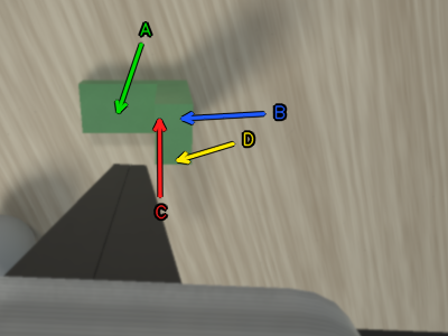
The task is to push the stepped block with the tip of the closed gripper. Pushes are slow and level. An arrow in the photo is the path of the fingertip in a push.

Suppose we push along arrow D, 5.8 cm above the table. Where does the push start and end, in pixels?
From (232, 143) to (178, 160)

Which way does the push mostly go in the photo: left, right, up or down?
left

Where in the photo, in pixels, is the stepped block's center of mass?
(153, 113)

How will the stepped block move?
It slides, and turns clockwise by about 15° (seen from above).
